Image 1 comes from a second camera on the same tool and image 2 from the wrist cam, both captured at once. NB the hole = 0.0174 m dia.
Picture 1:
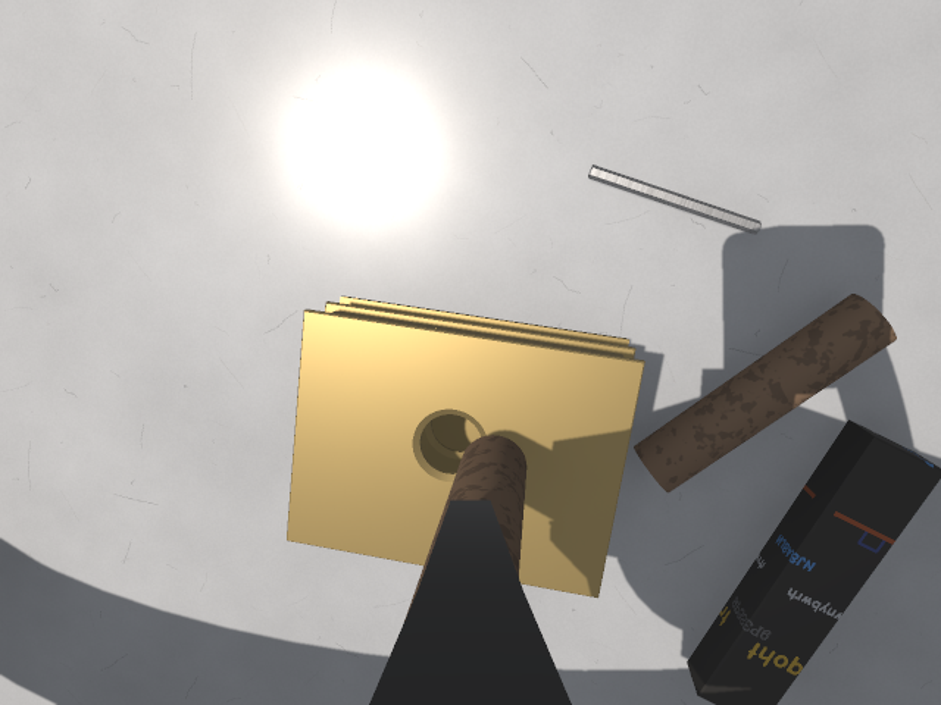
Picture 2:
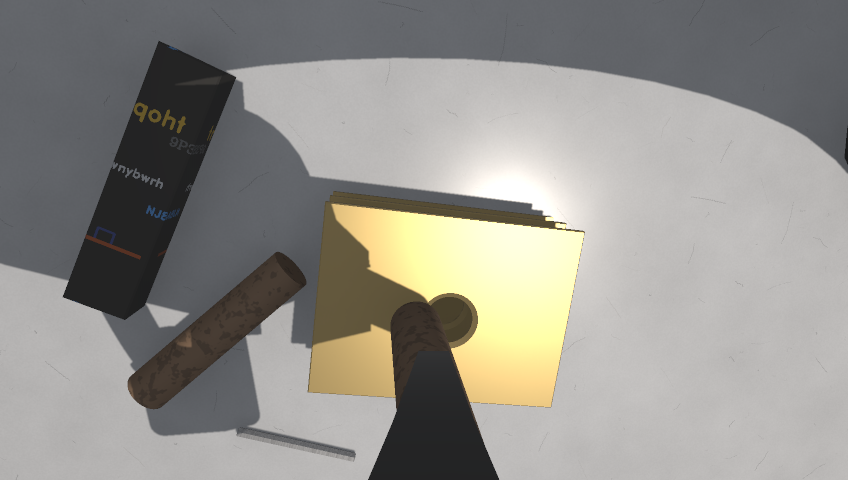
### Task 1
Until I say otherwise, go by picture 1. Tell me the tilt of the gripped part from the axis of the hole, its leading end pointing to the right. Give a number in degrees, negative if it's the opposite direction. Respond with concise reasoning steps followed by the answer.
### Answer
Leading end at (493, 466)
10 mm back along its center line: (490, 481)
If it were straight, that would be at (490, 481)
The difference has a component of 0.0 px to the right
At about 4.1 px/mm, that's 0.0 / 4.1 = 0.0 mm
Its tail end leans asin(0.0 / 10) = 0° that way
So: 0
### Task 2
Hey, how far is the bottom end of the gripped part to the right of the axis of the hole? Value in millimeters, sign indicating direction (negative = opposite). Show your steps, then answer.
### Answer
Leading end at (493, 466), hole at (450, 446)
Gap along the axis ≈ 8.2 mm
Pushed straight in, it lands at (496, 455)
Its miss has a component of 46.5 px to the right
Scale that way ≈ 3.67 px/mm
Offset = 46.5 / 3.67 = 12.7 mm
So: 12.7
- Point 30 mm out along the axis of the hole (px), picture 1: (431, 491)
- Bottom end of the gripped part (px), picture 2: (415, 325)
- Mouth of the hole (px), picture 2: (449, 321)
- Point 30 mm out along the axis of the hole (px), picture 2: (463, 357)
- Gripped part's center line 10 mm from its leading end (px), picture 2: (418, 337)
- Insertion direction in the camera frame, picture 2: [-0.11, -0.20, 0.97]
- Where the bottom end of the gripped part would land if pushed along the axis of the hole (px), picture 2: (413, 316)
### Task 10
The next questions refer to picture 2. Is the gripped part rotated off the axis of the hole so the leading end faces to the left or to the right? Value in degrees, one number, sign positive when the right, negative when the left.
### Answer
0
